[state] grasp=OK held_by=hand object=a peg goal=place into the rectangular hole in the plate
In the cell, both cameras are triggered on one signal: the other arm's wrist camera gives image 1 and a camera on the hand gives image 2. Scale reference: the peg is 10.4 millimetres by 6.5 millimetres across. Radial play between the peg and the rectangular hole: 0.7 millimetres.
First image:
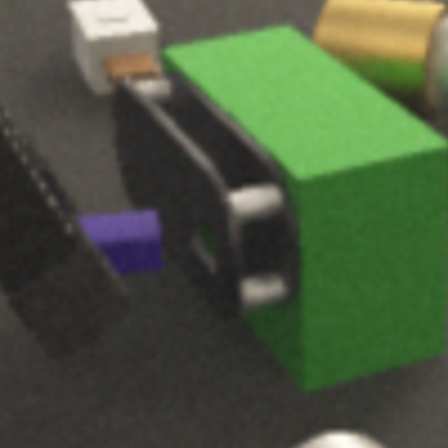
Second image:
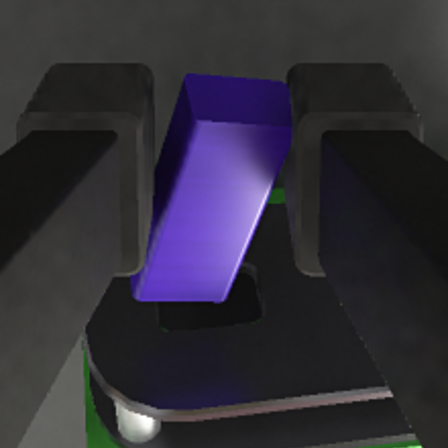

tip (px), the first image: (159, 239)
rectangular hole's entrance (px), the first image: (201, 236)
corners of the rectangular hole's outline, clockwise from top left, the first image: (187, 201), (213, 230), (215, 272), (189, 241)
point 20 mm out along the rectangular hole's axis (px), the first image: (89, 262)
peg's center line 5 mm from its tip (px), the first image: (129, 242)
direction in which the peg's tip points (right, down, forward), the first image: [0.99, -0.09, 0.07]
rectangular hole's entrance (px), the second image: (208, 295)
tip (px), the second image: (176, 276)
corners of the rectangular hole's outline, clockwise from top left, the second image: (154, 274), (253, 263), (264, 318), (160, 330)
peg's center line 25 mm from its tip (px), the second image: (239, 107)
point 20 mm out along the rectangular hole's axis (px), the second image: (207, 178)
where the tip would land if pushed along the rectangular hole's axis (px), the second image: (178, 325)
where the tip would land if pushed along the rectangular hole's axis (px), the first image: (208, 227)

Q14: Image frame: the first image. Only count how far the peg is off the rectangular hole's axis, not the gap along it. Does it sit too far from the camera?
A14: No.

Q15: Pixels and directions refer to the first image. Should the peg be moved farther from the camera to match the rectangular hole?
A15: Yes

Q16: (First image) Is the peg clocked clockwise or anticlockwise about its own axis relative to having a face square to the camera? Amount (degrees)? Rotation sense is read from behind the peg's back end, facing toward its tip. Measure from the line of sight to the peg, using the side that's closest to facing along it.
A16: Can't tell exactly from this view: probably between 38° clockwise and 4° clockwise. A closer look or another angle would help.

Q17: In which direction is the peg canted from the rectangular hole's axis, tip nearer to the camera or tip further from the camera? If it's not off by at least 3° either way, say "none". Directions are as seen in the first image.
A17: nearer

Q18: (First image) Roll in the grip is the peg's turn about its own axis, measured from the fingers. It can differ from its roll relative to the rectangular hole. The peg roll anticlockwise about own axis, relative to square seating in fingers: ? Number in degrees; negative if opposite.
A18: 11

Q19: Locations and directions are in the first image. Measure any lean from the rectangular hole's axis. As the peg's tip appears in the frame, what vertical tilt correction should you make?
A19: Tip tilted up
